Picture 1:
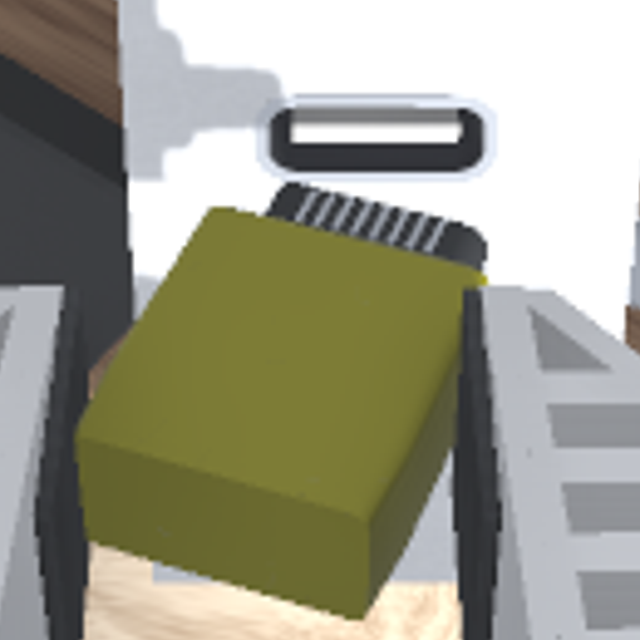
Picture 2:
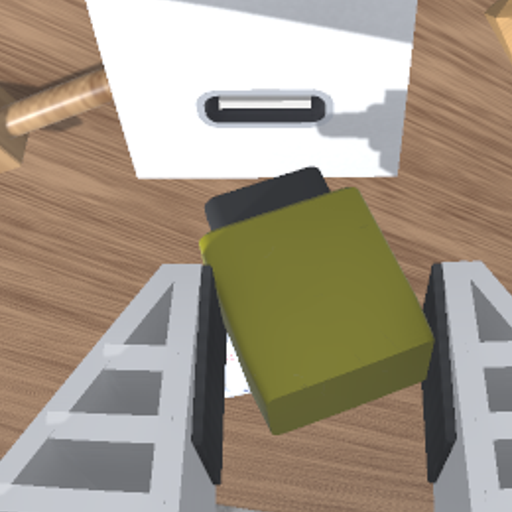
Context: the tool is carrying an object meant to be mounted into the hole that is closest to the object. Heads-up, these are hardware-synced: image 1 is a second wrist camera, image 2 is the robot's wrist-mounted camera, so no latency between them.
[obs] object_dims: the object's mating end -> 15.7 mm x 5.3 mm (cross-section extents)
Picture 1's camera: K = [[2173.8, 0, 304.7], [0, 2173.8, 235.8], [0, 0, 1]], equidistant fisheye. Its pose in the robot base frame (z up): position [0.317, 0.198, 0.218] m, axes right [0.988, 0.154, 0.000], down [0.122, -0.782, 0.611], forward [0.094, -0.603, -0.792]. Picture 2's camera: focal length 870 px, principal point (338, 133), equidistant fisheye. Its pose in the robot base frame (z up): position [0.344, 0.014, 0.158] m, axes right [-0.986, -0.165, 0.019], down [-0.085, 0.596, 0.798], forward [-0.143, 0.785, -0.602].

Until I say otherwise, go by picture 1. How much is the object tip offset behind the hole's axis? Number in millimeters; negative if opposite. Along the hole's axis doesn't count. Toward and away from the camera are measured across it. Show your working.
Picture 1: tip at (381, 228), hole at (376, 139)
Picture 2: tip at (262, 193), hole at (265, 109)
Let g be the gap along the axis, d the offset away from picture 1's camera, and s the offset to the right in picture 1
s ≈ 0.0 mm
In picture 1 it looks 6.3 mm out along the axis: 0.58 g + 0.82 d = 6.3
In picture 2 it looks 10.7 mm out along the axis: 0.78 g - 0.62 d + 0.09 s = 10.7
Solving: g = 12.7 mm, d = -1.3 mm
Answer: -1.3
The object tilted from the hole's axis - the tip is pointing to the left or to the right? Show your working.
Tip at (381, 228)
20 mm back along its center line: (276, 422)
If it were straight, that would be at (389, 419)
The difference has a component of 114.0 px to the left
At about 15.62 px/mm, that's 114.0 / 15.62 = 7.3 mm
Its tail end leans asin(7.3 / 20) = 21° that way, so its tip points to the right
Answer: Right
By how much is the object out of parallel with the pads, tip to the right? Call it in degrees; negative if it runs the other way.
21
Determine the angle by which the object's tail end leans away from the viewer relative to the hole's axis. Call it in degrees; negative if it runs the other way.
3
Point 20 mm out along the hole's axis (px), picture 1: (384, 307)
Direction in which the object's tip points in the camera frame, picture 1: [0.36, -0.63, 0.69]
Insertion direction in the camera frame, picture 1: [0.00, -0.61, 0.79]
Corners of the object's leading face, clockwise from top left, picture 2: (201, 199), (319, 161), (320, 187), (207, 223)
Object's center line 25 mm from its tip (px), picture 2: (336, 355)
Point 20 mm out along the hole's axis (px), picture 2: (260, 236)
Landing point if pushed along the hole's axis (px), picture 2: (265, 115)
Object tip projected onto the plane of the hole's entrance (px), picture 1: (376, 125)
